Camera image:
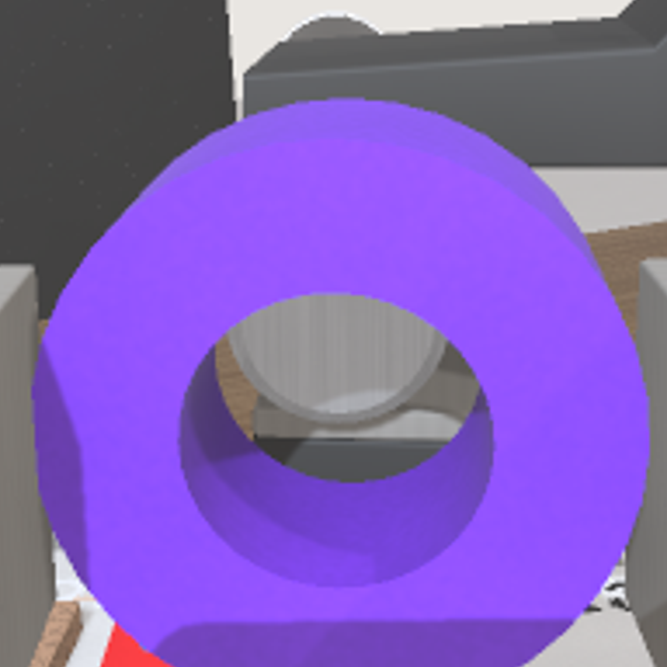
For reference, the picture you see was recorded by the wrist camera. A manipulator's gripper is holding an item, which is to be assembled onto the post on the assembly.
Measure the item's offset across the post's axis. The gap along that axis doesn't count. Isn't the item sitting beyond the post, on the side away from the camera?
Yes

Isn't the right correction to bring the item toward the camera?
Yes

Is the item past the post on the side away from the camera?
Yes

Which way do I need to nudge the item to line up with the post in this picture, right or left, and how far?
Left, 0.7 mm

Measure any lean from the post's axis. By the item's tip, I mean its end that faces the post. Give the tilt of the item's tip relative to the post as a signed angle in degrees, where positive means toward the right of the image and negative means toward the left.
+4°
